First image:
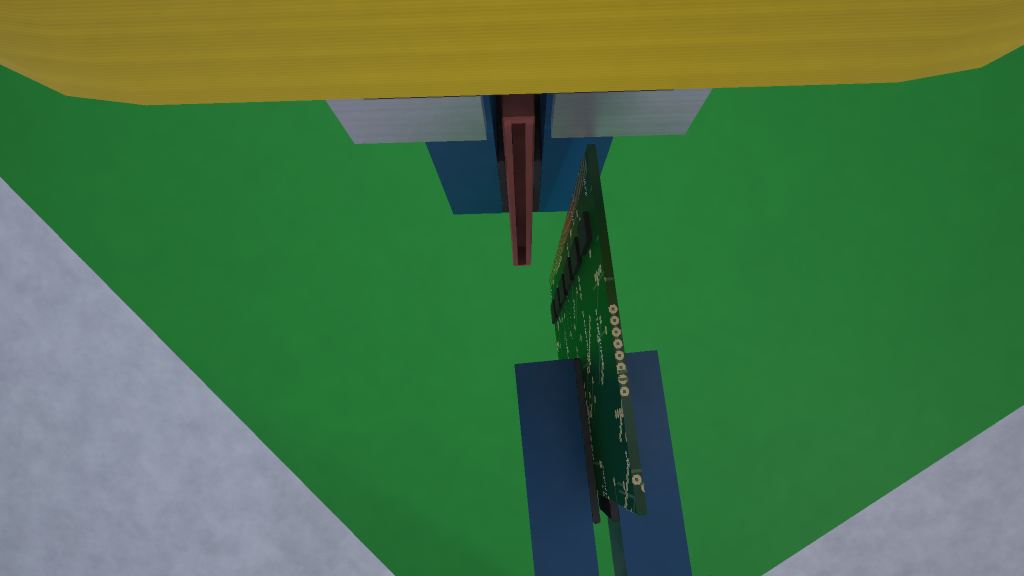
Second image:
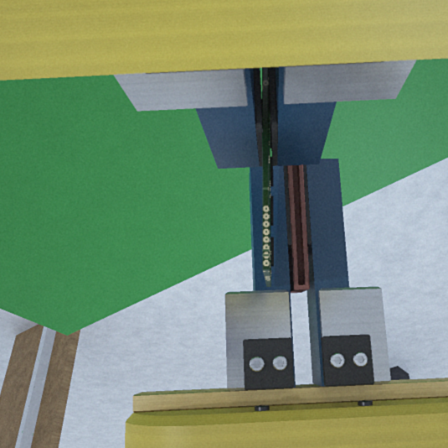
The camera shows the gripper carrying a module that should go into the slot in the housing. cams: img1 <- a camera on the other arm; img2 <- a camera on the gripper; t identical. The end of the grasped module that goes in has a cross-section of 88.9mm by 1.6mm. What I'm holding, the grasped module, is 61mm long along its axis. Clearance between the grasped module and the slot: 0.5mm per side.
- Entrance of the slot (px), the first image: (520, 214)
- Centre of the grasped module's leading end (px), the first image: (565, 230)
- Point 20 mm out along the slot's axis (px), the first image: (522, 292)
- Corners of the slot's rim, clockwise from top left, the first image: (511, 127), (526, 126), (526, 263), (518, 263)
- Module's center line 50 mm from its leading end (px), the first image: (591, 438)
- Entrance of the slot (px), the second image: (295, 167)
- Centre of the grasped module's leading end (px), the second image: (268, 167)
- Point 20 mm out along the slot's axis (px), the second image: (302, 150)
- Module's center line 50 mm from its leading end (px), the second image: (266, 113)
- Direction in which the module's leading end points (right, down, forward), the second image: [0.03, 0.18, 0.98]
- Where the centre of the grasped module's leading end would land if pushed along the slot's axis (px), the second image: (267, 171)
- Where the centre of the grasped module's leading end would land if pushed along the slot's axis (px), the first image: (564, 211)

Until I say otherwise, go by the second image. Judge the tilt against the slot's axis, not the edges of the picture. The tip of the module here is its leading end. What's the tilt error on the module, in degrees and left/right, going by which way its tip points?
4° right

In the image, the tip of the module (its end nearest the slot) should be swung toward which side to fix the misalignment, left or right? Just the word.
left

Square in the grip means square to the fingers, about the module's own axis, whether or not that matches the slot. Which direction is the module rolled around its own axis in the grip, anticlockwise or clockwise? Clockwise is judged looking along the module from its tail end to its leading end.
Clockwise

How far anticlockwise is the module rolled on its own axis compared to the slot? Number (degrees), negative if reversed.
-2

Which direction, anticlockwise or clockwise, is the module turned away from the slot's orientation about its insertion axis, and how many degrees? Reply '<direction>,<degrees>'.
clockwise,2

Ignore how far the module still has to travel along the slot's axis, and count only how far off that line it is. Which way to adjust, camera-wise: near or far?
Far.

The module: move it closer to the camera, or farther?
Farther

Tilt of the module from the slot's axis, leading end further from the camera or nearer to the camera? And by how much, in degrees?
Further, 1°
